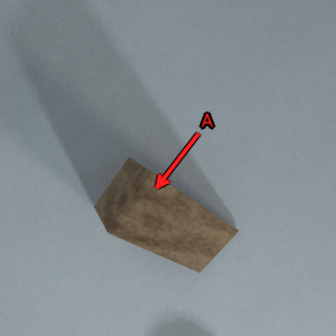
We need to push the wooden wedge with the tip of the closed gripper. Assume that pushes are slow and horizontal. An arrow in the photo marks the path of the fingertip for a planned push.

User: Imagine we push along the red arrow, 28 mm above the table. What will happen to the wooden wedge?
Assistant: It slides, and turns counterclockwise by about 15° (seen from above).
